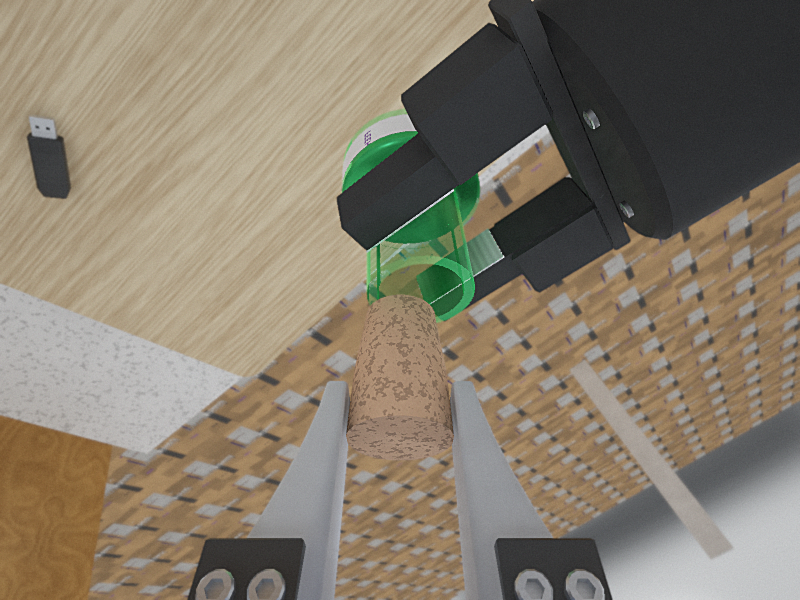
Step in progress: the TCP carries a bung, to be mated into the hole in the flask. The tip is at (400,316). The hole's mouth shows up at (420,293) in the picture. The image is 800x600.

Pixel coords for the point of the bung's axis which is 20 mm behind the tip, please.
(400,373)
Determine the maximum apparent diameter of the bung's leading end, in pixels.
68
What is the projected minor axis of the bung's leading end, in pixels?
42
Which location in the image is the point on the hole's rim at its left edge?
(377,297)
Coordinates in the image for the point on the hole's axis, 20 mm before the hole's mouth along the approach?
(426,350)
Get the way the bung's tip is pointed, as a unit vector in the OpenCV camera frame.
[0.01, -0.76, 0.65]
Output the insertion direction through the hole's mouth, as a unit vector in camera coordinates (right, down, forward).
[-0.05, -0.77, 0.63]
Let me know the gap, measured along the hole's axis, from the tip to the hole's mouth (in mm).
3.3
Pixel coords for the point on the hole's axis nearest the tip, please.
(421,302)
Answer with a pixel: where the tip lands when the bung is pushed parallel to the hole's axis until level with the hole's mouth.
(400,308)
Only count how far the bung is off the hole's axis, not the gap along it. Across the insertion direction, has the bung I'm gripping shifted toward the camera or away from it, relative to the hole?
It has shifted away from the camera.
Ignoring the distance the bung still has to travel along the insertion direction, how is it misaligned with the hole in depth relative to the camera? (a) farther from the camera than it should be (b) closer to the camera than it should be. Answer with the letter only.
a
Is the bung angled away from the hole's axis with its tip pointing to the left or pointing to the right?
Right
